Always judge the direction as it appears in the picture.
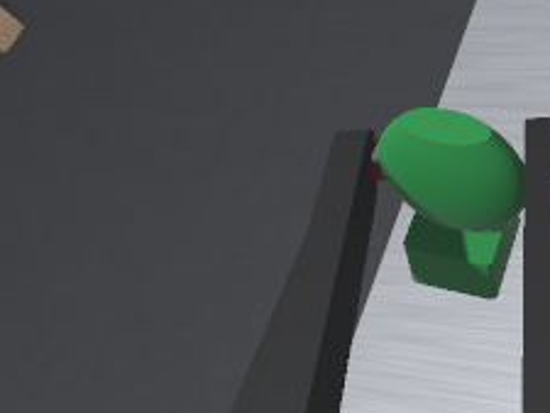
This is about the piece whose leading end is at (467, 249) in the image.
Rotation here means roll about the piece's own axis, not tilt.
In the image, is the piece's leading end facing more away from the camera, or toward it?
Away
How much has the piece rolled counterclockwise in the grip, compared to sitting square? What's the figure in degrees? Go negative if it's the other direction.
-17
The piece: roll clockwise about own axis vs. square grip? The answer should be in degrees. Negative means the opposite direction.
17
